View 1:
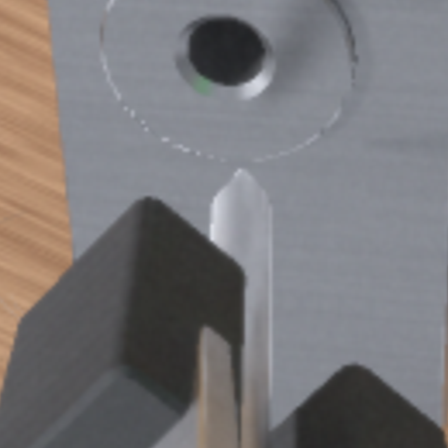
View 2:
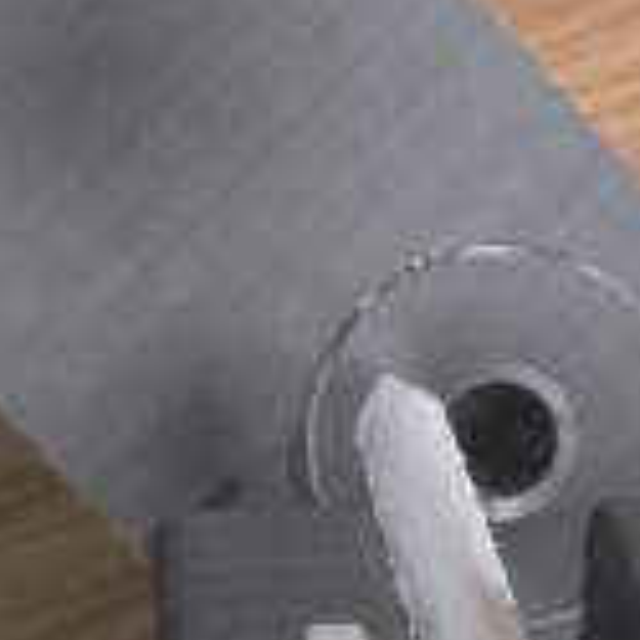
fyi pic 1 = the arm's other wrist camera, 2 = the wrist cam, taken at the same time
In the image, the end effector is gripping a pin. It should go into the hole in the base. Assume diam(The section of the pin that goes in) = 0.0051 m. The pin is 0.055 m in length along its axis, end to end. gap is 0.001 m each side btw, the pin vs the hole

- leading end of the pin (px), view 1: (243, 172)
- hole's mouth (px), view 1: (224, 58)
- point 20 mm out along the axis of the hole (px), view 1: (178, 192)
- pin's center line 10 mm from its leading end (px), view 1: (241, 222)
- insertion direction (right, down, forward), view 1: [0.25, -0.56, 0.79]
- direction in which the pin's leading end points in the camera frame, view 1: [0.10, -0.39, 0.92]
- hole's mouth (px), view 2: (501, 442)
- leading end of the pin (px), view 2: (385, 380)
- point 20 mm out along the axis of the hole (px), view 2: (556, 490)
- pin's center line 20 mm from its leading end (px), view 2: (431, 523)
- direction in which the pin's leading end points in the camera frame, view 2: [-0.11, -0.47, 0.88]
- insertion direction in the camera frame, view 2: [-0.09, -0.22, 0.97]
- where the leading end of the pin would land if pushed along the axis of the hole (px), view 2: (376, 370)
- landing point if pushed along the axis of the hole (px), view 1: (254, 136)
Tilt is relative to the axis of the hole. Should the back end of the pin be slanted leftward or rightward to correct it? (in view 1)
It should be slanted leftward.
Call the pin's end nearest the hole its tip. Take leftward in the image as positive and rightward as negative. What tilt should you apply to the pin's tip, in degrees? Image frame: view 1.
-6°
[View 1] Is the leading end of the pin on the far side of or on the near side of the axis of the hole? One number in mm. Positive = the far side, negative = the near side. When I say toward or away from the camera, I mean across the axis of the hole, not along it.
7
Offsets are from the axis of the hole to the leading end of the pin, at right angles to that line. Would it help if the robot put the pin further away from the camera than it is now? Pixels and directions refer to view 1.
No
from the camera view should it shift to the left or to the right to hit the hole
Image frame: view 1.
to the left
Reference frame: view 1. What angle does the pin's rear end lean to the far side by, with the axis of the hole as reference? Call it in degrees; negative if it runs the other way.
-14
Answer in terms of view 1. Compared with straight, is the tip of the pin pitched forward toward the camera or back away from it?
The tip is pitched back away from the camera.
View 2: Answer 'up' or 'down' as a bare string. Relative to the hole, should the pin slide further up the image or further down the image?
down
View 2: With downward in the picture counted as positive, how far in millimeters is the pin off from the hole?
-4 mm
